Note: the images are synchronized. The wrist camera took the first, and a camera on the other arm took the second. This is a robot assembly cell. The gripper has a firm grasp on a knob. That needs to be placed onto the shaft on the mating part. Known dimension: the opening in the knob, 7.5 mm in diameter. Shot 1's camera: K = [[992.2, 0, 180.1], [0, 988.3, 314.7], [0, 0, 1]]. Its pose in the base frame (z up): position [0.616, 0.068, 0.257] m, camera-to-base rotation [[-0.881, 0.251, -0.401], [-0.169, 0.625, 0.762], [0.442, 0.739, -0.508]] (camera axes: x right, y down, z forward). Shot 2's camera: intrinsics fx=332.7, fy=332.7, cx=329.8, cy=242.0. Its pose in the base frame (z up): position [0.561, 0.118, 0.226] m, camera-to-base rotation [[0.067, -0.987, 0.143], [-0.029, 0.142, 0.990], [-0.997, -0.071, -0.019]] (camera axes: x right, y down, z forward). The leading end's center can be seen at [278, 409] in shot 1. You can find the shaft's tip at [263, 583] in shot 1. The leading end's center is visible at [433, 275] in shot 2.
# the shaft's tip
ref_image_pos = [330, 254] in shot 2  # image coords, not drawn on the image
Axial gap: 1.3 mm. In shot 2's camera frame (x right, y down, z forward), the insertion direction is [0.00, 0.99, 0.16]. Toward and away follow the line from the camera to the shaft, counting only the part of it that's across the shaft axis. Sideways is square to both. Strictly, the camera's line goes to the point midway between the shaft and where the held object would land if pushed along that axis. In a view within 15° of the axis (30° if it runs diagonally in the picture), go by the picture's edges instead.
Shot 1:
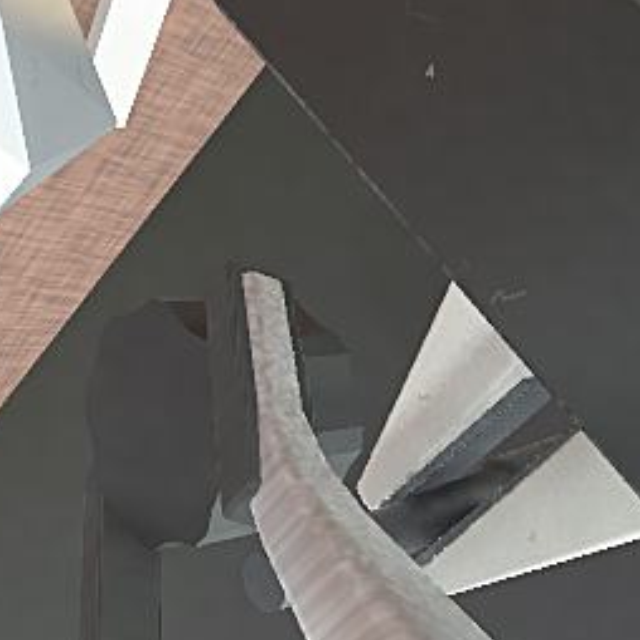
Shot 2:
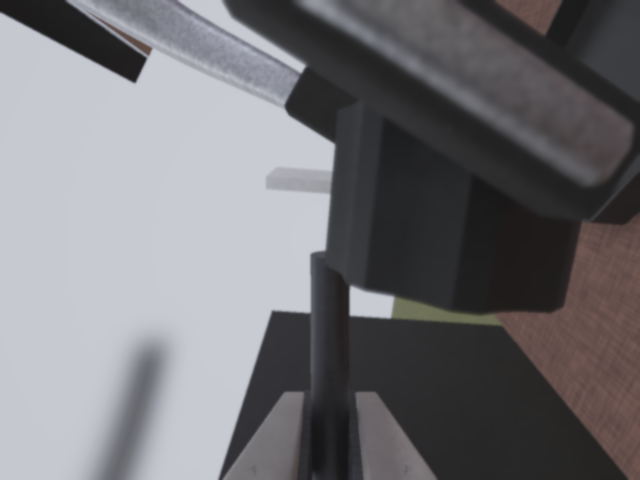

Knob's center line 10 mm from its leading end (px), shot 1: [209, 417]
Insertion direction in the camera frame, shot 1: [0.75, -0.10, 0.65]
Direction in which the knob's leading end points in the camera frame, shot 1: [0.80, -0.04, 0.60]
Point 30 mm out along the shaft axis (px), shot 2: [330, 72]
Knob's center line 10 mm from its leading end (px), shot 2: [445, 190]
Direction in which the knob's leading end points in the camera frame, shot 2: [-0.09, 0.98, 0.16]
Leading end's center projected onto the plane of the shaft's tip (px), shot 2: [432, 285]
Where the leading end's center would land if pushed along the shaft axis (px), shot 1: [286, 407]

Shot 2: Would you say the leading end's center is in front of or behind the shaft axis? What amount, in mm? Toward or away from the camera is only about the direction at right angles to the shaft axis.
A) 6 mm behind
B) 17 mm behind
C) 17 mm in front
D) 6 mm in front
C

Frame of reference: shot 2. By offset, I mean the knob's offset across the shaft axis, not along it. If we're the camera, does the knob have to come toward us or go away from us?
away from us

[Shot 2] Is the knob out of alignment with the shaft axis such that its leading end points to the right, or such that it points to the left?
Left

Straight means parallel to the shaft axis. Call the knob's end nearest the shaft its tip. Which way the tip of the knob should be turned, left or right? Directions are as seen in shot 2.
It should be turned to the right.

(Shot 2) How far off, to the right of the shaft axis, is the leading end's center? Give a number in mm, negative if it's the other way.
15

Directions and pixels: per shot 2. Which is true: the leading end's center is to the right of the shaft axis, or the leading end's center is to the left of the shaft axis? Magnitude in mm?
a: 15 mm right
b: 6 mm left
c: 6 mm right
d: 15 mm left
a

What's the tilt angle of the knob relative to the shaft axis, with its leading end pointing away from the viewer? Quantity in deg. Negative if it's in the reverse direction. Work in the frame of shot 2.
-0.8

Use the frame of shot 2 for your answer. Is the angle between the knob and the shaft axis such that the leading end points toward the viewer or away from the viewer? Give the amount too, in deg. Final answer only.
0.8° toward

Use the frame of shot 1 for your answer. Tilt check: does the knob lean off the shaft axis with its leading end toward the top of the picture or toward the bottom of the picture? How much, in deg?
4.8° down

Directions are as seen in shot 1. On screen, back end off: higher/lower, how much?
Higher, 4.8°
